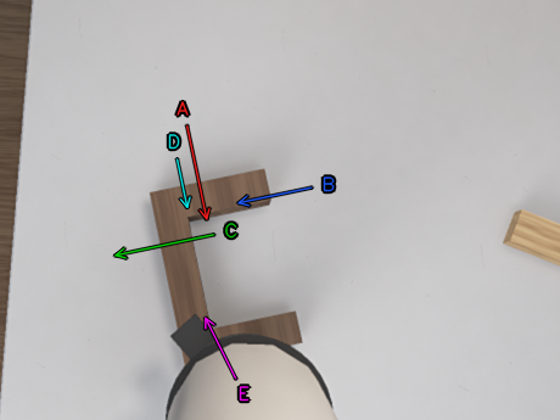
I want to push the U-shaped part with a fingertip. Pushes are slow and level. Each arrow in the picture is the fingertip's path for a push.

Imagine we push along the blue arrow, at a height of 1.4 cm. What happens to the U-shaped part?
It slides, and turns counterclockwise by about 15° (seen from above).
